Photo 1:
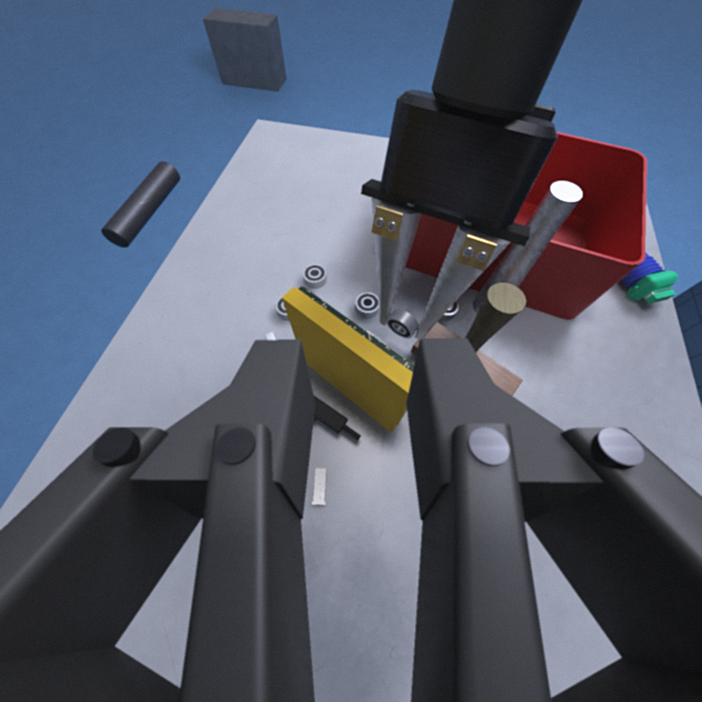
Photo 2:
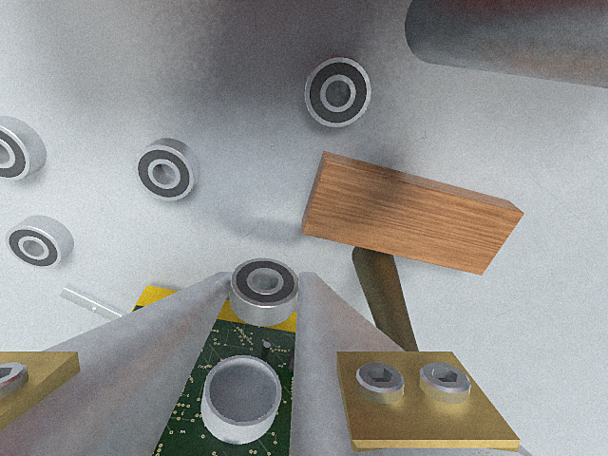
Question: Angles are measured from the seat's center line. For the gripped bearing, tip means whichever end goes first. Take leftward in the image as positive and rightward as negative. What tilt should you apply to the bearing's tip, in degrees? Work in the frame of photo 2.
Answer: 4°

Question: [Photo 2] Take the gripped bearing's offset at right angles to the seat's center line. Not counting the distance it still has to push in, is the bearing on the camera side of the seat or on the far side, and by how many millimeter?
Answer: On the far side, 15.5 mm.

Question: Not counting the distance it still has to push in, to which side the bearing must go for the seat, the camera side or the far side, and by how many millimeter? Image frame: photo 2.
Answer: To the camera side, 15.5 mm.

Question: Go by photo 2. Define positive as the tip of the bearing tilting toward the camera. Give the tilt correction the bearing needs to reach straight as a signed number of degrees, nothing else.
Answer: 6

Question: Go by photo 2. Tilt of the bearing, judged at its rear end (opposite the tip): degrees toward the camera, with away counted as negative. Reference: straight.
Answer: 6°
